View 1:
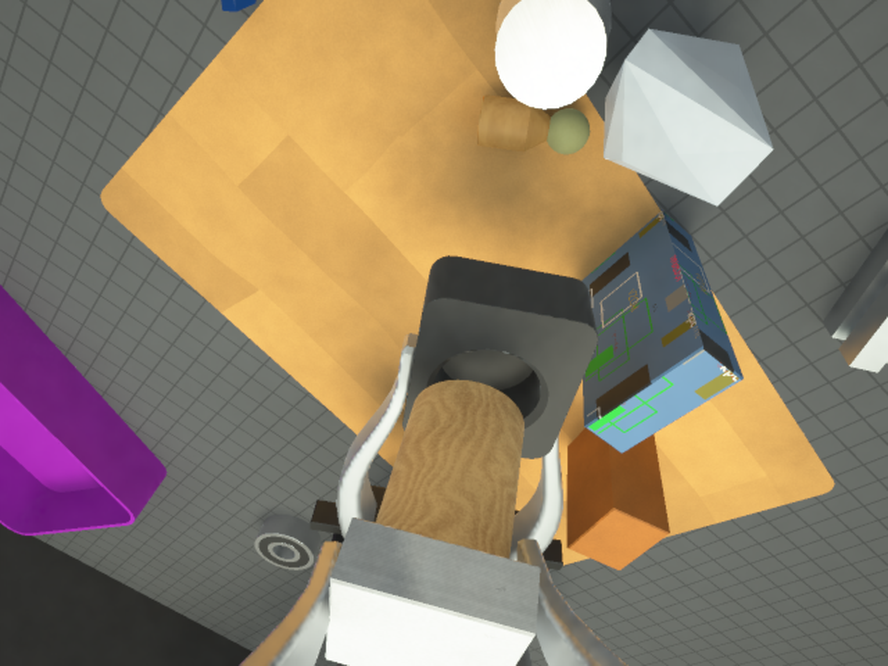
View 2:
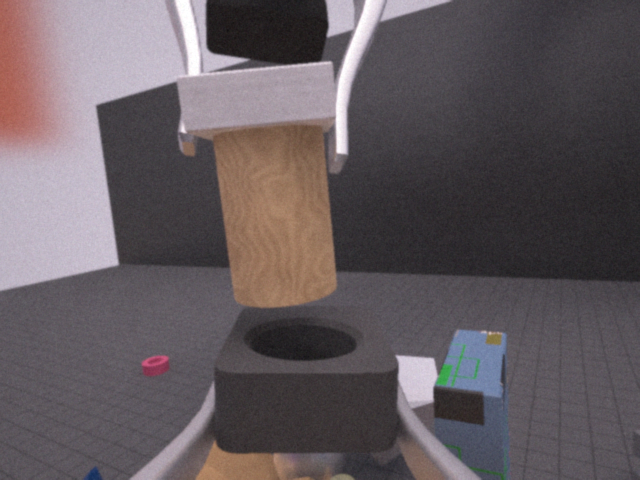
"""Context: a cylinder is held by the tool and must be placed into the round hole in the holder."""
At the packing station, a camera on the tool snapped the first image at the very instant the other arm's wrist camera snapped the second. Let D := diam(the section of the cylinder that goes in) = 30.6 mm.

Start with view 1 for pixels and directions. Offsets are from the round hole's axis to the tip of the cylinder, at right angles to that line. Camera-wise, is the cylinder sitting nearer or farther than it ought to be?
nearer
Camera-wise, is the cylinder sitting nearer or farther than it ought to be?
nearer
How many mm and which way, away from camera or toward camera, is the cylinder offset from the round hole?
3 mm toward the camera.
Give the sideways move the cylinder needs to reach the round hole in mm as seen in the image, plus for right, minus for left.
+5 mm
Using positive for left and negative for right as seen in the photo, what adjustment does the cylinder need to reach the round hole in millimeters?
-5 mm
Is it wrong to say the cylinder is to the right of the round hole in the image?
Yes
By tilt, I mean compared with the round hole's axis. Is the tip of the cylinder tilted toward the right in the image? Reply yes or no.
yes
